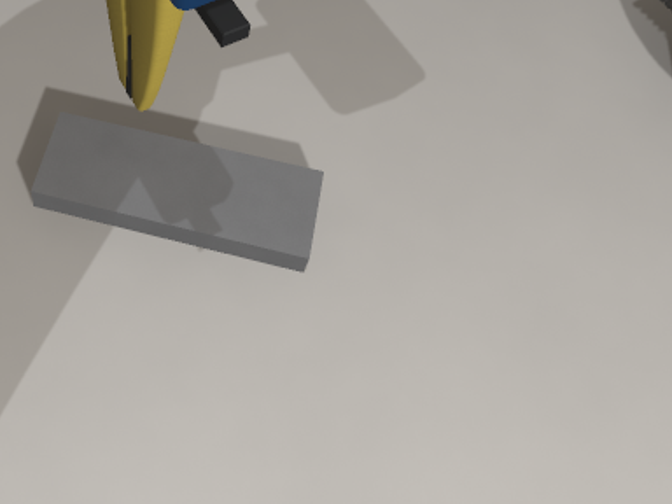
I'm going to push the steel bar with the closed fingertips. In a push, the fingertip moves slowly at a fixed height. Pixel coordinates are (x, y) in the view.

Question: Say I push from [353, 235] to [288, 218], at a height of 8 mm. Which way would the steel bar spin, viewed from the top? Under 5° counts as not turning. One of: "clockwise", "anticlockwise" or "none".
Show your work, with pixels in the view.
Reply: In the view, it goes mostly left.
The center of mass is at [177, 189].
The push's line passes through the center of mass.
Pushing left, through the center of mass, slides it with almost no turn.
Answer: none
